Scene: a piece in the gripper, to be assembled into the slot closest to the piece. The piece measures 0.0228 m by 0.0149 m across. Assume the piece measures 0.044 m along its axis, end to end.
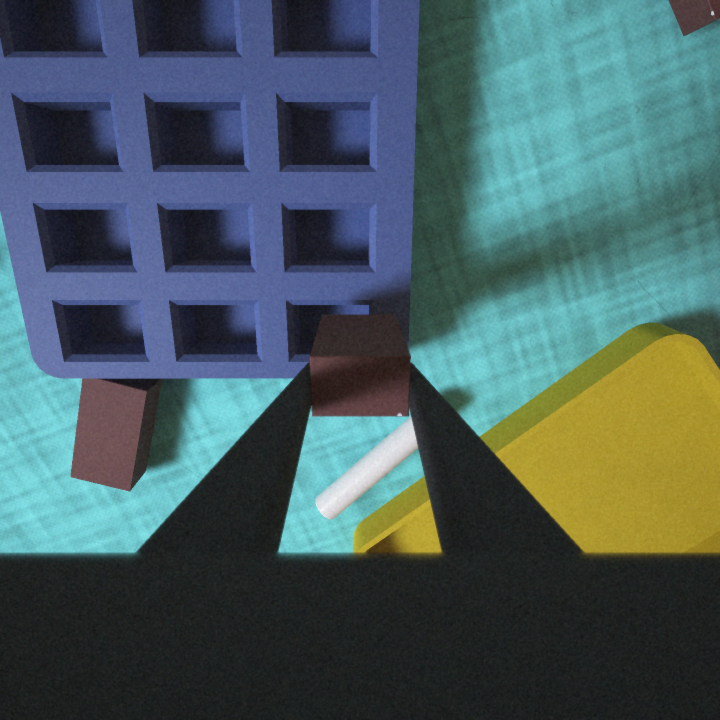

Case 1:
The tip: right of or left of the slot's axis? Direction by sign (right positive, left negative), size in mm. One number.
9.1
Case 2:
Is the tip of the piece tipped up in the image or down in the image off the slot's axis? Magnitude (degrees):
0.1° down
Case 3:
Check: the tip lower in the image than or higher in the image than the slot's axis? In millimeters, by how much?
0.2 mm higher
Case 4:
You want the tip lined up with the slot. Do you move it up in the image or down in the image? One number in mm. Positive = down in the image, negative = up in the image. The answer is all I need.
0.2
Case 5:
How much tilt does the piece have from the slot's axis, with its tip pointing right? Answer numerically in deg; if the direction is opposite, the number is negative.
-0.6
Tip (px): (358, 337)
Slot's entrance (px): (331, 331)
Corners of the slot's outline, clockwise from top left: (292, 306), (369, 306), (369, 356), (294, 356)
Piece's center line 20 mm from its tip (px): (359, 356)
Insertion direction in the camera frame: [0.00, -0.31, 0.95]
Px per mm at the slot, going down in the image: 2.9
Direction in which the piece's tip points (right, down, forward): [-0.01, -0.31, 0.95]
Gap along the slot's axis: 7.7 mm
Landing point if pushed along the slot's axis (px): (358, 331)
